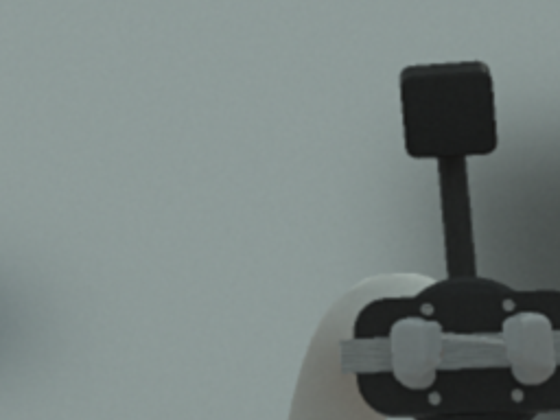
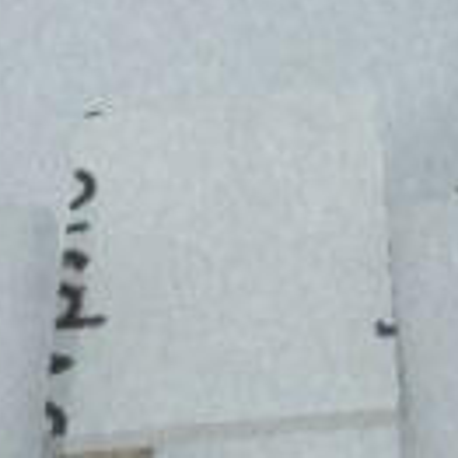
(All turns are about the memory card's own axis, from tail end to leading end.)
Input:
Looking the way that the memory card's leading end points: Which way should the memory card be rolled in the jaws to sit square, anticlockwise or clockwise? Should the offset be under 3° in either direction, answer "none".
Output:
clockwise
